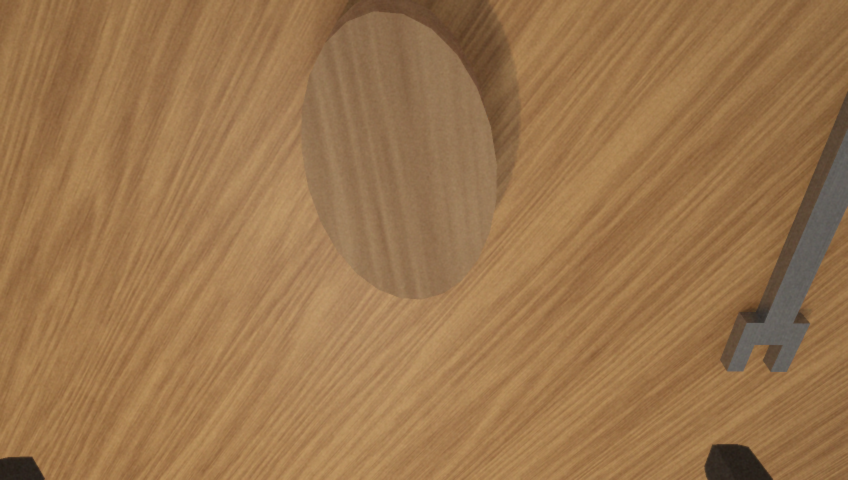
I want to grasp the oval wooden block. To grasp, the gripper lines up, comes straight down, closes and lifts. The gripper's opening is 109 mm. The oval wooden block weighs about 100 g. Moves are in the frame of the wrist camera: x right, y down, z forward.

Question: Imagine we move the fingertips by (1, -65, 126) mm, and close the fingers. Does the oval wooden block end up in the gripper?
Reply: Yes.
